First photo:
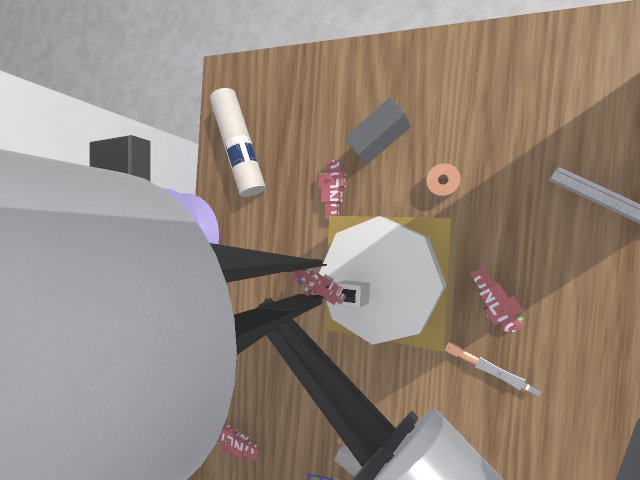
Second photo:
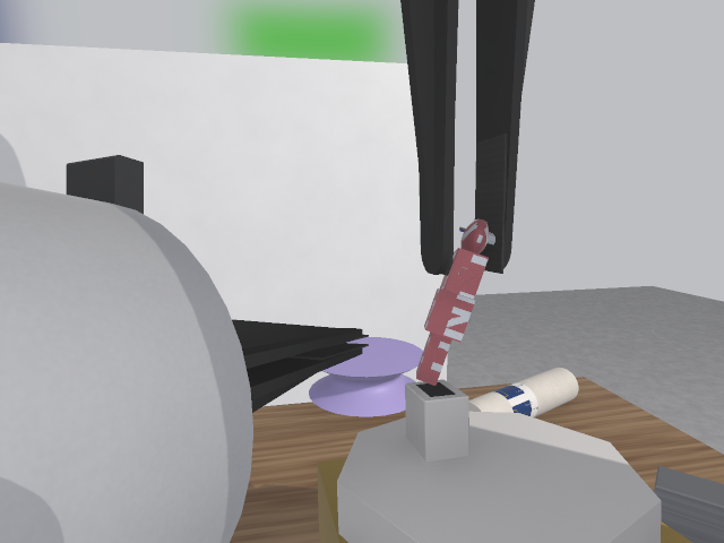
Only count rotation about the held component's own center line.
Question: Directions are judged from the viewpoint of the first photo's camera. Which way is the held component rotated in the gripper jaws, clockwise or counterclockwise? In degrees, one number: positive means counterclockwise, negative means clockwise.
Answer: -23
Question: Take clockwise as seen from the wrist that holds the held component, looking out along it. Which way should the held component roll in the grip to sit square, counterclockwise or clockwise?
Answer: Counterclockwise
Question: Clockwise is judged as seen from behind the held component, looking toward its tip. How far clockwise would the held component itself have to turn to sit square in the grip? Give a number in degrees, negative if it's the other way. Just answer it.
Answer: -23
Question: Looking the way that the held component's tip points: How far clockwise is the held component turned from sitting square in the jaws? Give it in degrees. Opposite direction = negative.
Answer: +23
